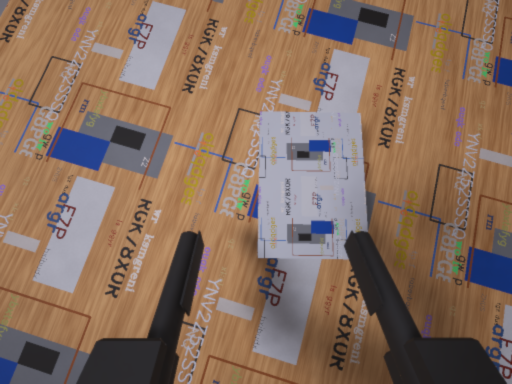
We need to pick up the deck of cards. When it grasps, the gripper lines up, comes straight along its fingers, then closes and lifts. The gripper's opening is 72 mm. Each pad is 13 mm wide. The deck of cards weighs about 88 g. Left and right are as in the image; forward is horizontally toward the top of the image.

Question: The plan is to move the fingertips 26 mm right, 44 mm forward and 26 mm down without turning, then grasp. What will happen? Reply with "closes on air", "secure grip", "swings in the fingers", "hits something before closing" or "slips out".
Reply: secure grip

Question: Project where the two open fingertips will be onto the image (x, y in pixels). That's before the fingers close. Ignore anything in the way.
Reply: (255, 166) and (365, 166)

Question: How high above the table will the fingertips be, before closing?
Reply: 12 mm

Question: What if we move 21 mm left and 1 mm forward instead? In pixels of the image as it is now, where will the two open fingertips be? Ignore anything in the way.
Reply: (161, 236) and (305, 236)

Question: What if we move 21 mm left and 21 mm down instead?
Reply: (177, 235) and (297, 235)

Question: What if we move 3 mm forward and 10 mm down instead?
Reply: (207, 230) and (338, 230)
